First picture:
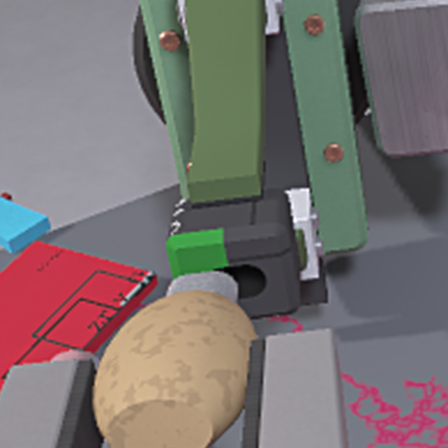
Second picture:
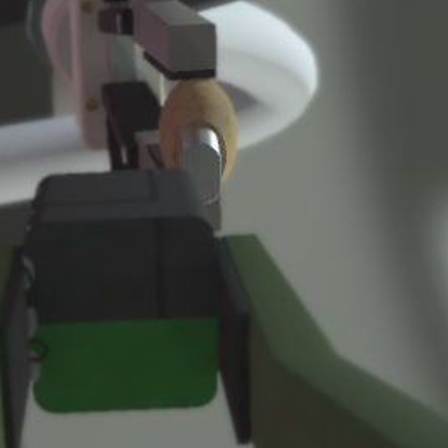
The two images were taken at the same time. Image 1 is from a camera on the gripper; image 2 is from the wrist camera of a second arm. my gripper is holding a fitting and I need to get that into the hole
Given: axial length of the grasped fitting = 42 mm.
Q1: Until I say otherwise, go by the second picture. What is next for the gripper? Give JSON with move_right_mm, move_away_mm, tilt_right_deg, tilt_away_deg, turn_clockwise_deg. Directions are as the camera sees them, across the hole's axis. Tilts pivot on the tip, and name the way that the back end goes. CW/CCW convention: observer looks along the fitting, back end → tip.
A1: {"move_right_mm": -14.0, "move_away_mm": -3.3, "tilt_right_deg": -6, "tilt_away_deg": -3, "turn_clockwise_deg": 0}
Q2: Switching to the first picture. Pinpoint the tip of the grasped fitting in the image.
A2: (203, 291)
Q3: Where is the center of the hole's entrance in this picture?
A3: (235, 282)
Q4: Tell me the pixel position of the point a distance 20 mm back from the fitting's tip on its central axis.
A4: (185, 350)
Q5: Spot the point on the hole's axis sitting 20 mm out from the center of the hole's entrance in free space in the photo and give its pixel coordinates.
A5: (228, 343)
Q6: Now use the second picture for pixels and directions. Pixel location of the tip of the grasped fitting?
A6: (200, 173)
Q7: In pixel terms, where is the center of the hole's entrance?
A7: (115, 245)
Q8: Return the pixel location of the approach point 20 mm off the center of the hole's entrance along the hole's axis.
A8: (113, 187)
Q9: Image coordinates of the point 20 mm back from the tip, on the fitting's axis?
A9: (198, 139)
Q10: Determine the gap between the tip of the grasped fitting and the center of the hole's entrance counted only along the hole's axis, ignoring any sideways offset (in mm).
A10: 26.8
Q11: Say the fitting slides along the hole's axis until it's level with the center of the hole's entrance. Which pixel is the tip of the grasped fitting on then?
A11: (229, 247)
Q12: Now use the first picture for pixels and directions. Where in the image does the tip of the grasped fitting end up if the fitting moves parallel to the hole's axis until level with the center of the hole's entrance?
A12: (216, 213)
